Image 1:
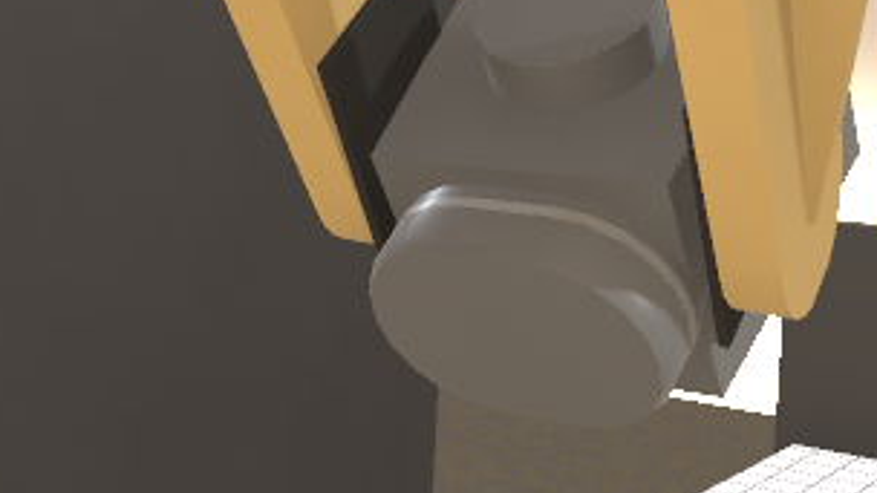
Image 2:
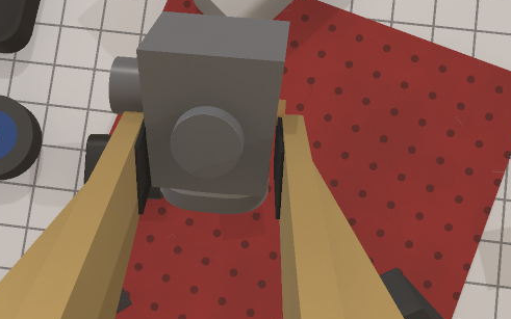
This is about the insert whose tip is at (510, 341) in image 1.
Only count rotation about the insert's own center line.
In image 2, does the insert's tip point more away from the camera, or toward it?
away
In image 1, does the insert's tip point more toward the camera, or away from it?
toward
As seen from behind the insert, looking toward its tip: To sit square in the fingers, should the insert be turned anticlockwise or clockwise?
anticlockwise
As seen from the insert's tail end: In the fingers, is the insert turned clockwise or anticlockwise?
clockwise
